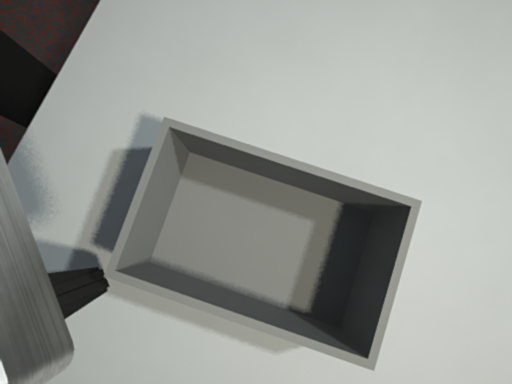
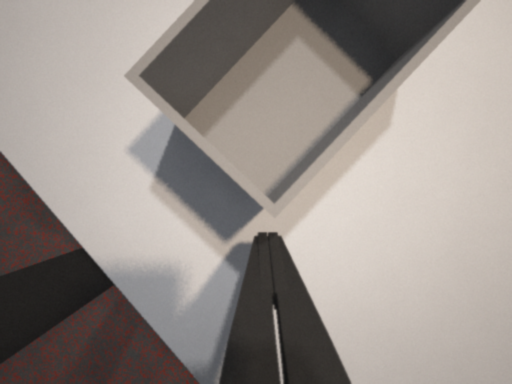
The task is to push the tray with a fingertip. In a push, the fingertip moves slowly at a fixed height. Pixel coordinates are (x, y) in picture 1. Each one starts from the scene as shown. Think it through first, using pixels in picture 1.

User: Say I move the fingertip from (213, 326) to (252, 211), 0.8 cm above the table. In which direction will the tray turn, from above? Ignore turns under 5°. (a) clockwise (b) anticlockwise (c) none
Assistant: Center of mass: (263, 237)
Looking along the push, its line passes 1.1 cm left of the center of mass.
Pushing on the left turns it clockwise.
Answer: a

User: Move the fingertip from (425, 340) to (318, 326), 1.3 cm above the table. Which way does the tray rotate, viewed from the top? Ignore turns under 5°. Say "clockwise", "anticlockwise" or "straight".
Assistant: Center of mass: (263, 237)
Looking along the push, its line passes 4.5 cm left of the center of mass.
Pushing on the left turns it clockwise.
Answer: clockwise

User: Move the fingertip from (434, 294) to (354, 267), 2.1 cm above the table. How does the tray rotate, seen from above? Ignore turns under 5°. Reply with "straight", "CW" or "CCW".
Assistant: Center of mass: (263, 237)
The line of the push goes through the center of mass.
That leaves almost no lever to turn it.
Answer: straight
